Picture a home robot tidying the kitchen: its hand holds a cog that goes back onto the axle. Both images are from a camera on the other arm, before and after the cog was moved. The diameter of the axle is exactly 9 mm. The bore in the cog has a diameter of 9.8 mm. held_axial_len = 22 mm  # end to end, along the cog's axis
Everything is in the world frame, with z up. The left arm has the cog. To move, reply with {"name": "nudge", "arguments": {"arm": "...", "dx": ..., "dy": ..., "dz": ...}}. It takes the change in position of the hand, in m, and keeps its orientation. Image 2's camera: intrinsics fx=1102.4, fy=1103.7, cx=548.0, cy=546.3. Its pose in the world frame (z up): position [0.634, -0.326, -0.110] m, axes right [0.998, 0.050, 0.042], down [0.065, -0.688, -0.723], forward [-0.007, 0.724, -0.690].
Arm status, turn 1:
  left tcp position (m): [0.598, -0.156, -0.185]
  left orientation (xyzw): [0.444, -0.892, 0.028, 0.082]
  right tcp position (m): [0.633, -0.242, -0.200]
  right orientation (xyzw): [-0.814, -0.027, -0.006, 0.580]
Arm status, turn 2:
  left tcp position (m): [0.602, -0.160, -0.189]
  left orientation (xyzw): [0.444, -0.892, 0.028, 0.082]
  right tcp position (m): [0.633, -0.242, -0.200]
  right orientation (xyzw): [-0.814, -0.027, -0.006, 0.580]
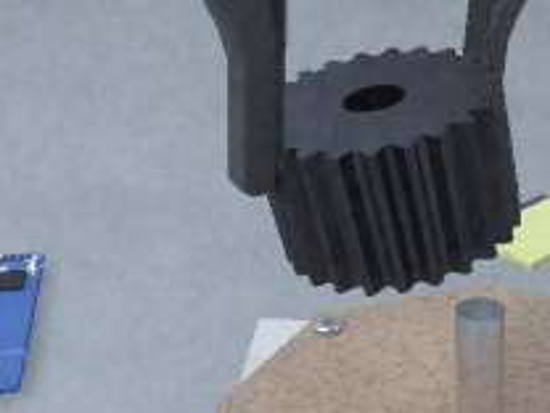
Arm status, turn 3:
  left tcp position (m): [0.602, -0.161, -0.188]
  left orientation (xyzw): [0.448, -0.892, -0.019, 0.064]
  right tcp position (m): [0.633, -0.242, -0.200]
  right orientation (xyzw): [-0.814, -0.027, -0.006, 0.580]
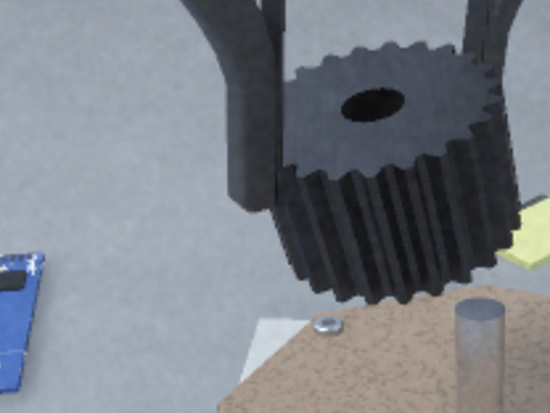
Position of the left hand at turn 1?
[0.598, -0.156, -0.185]

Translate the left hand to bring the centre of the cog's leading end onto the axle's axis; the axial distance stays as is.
{"name": "nudge", "arguments": {"arm": "left", "dx": 0.012, "dy": 0.004, "dz": 0.000}}

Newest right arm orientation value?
[-0.814, -0.027, -0.006, 0.580]

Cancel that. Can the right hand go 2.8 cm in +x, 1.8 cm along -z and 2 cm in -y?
{"name": "nudge", "arguments": {"arm": "right", "dx": 0.028, "dy": -0.020, "dz": -0.018}}
